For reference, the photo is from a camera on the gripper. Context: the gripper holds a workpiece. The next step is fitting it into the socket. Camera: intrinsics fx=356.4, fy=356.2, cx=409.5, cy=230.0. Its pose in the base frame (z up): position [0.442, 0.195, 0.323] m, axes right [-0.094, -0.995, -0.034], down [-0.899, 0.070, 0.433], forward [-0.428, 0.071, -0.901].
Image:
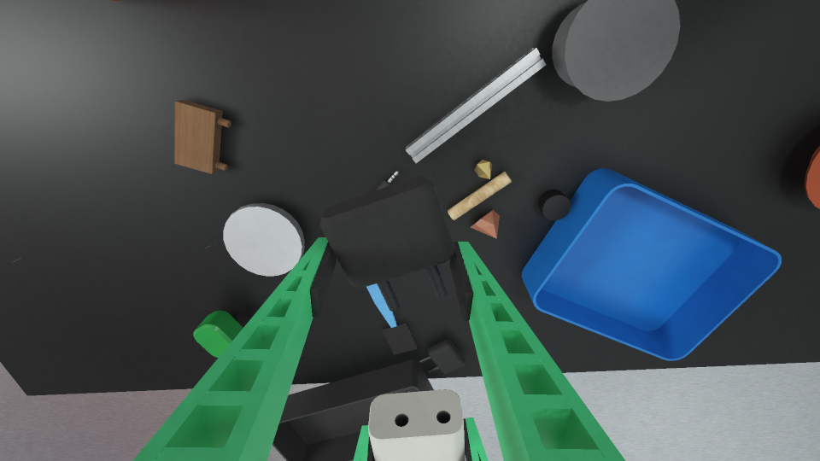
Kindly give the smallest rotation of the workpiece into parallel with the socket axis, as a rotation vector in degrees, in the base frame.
[0, 1, -14]
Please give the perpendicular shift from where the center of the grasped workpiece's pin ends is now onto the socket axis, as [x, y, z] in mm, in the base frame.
[-0.1, 3.3, 4.2]
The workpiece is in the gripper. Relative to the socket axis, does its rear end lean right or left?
Left
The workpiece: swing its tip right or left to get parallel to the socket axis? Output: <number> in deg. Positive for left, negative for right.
+14
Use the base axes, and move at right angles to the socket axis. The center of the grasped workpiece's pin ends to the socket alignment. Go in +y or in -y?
+y
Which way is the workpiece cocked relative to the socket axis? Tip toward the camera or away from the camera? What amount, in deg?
0°
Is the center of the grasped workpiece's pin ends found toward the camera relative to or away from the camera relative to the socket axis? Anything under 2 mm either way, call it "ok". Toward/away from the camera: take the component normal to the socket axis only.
Away
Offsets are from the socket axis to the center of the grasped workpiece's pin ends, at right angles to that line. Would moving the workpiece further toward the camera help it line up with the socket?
Yes
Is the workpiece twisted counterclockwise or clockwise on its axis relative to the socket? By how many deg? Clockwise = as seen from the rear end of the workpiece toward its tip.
1° counterclockwise
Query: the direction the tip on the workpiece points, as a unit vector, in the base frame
[-0.97, -0.24, -0.04]
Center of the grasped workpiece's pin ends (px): [418, 301]
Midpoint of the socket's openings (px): [422, 418]
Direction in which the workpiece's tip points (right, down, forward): [0.33, 0.84, 0.44]
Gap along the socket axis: 62.7 mm
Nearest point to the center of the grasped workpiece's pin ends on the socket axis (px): [409, 309]
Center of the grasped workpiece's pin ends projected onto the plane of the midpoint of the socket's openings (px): [429, 409]
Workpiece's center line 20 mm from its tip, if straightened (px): [413, 256]
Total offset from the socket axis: 5.3 mm
